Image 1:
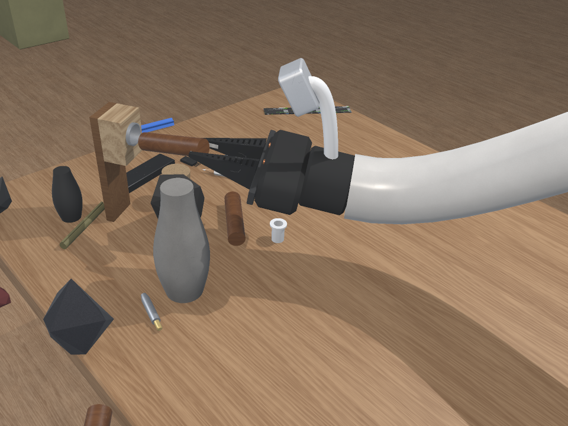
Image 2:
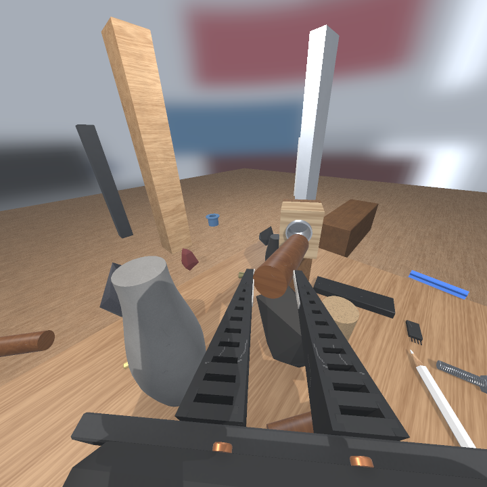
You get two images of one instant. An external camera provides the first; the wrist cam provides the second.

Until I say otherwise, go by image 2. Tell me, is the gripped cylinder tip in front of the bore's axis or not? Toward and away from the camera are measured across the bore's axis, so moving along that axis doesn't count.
No
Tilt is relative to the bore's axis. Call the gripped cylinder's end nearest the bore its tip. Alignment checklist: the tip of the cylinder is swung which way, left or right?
right
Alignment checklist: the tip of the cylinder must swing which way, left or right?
left
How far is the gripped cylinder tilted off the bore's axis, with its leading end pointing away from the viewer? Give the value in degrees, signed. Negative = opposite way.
13.8
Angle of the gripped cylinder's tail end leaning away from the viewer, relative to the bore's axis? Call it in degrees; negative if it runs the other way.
-13.8
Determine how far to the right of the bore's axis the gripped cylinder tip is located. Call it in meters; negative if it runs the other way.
-0.0010
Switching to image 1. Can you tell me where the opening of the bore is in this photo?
[135, 134]
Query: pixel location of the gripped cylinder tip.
[144, 141]
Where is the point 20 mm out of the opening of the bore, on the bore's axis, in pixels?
[152, 137]
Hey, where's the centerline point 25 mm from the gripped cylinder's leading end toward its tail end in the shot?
[162, 143]
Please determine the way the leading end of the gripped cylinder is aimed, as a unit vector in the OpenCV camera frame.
[-0.86, -0.15, 0.50]
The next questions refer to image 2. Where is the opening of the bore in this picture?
[298, 233]
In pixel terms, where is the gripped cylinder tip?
[297, 244]
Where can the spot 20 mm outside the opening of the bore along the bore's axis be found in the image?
[298, 243]
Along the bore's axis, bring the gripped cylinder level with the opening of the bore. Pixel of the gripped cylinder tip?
[297, 238]
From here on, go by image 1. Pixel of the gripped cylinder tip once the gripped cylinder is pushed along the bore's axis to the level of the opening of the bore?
[135, 139]
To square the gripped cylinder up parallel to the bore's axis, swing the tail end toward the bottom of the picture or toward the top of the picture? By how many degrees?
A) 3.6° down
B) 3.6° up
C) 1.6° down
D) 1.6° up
A
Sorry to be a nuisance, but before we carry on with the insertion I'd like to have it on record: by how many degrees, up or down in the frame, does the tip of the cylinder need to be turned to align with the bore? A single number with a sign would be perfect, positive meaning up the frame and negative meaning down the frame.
+3.6°
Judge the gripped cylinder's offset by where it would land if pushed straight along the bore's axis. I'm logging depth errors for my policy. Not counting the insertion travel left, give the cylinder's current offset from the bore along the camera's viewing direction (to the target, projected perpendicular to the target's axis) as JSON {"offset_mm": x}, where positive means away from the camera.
{"offset_mm": 2.8}
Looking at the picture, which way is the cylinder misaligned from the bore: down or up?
Down
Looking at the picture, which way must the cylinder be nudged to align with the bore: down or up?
Up
